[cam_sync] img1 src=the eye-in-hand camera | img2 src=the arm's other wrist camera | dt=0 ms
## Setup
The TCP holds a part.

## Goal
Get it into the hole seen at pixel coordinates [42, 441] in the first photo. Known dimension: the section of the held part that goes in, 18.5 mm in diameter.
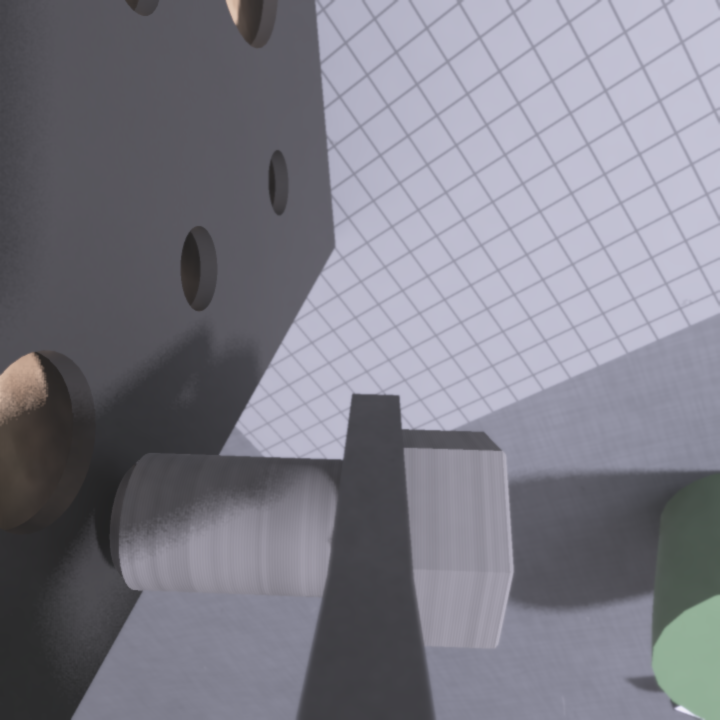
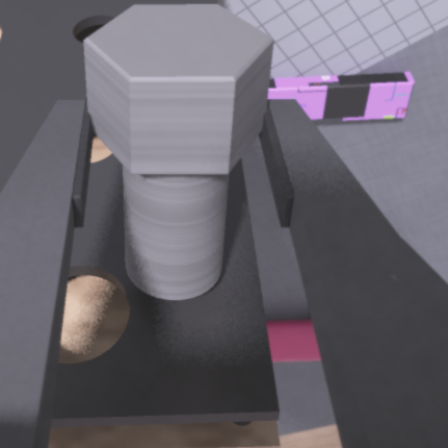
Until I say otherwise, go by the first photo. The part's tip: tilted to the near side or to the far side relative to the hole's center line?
near side
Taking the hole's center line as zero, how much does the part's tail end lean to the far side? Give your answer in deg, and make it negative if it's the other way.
9
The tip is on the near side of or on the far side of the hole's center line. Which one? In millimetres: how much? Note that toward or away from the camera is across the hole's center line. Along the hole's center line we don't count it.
18.4 mm to the far side
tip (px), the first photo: (130, 519)
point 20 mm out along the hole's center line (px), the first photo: (202, 455)
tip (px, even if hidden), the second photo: (173, 270)
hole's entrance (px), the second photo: (74, 311)
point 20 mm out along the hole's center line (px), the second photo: (58, 247)
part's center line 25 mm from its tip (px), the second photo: (175, 167)
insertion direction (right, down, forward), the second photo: [0.08, 0.74, 0.67]
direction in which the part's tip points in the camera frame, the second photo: [0.01, 0.84, 0.55]
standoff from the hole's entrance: 2.7 mm
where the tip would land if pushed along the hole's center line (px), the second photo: (174, 278)
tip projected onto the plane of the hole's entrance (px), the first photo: (113, 517)
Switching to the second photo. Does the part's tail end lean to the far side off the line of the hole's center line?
yes
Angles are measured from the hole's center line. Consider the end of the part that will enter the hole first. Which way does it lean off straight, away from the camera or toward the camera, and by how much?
Toward the camera, 8°
